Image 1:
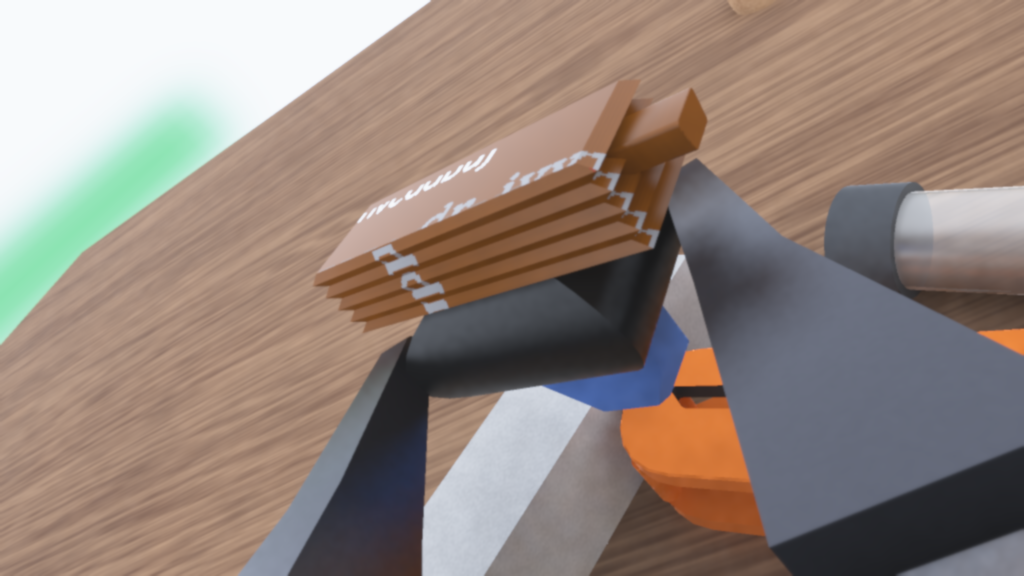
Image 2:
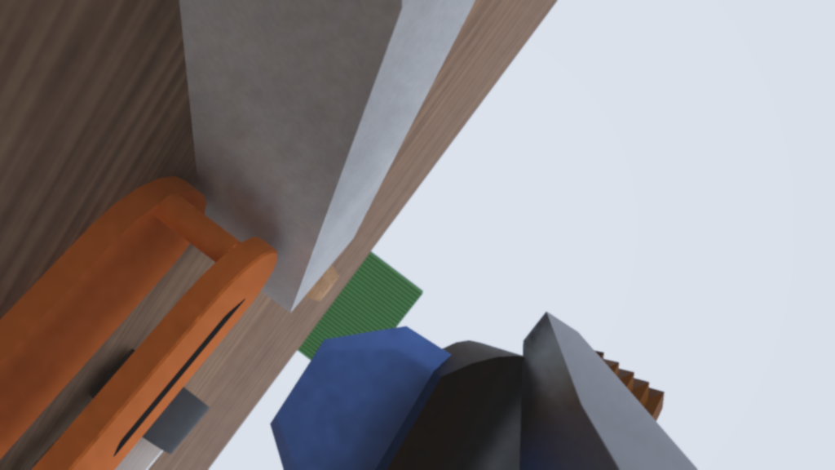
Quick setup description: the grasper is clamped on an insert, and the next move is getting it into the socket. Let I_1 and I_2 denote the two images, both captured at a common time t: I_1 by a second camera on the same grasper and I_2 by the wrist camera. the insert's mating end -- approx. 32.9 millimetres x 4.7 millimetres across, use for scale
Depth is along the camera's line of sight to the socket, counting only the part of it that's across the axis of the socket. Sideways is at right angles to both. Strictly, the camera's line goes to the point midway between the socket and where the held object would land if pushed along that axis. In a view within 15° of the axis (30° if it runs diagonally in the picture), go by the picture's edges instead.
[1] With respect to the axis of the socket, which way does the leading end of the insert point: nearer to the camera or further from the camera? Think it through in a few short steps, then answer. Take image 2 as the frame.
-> If it were straight, the insert would be seen about 89° from end-on
It's seen about 92° from end-on
Its back end leans 92 - 89 = 3° further from the camera, so its leading end points nearer to the camera
Final answer: Nearer
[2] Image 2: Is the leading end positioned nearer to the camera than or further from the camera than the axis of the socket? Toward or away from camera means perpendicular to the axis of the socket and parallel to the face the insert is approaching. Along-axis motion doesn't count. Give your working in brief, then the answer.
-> Image 2: leading end at [297, 381], socket at [179, 374]
Image 1: leading end at [631, 403], socket at [748, 396]
Let g be the gap along the axis, d the offset away from image 2's camera, and s the offset downward in image 2
s ≈ -10.0 mm
In image 2 it looks 14.4 mm out along the axis: 0.99 g + 0.17 d + 0.01 s = 14.4
In image 1 it looks -17.5 mm across the axis (right is positive): 0.7 d + 0.71 s = -17.5
Solving: g = 17.2 mm, d = -14.9 mm
Final answer: Nearer
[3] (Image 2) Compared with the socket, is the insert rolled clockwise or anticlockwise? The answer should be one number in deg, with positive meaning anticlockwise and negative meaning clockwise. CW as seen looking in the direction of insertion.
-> 3
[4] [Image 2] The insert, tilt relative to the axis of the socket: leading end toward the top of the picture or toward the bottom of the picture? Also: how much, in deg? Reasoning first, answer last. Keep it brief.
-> Leading end at [297, 381]
20 mm back along its center line: [403, 447]
If it were straight, that would be at [398, 458]
The difference has a component of 12.6 px toward the top of the picture
At about 6.7 px/mm, that's 12.6 / 6.7 = 1.9 mm
Its back end leans asin(1.9 / 20) = 5° that way, so its leading end points toward the bottom of the picture
Final answer: 5° down
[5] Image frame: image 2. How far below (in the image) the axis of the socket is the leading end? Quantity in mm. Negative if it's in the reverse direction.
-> -10.0
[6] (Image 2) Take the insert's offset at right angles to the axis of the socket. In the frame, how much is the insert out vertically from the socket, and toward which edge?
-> 10.0 mm, toward the top edge
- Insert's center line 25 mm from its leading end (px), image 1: [550, 308]
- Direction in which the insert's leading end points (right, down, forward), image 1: [0.59, 0.69, 0.43]
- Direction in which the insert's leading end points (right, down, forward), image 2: [-0.83, -0.55, -0.08]
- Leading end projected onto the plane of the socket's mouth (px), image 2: [209, 315]
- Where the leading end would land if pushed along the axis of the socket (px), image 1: [674, 455]
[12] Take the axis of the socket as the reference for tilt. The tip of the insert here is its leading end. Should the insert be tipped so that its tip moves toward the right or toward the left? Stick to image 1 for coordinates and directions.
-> Its tip should move toward the left.
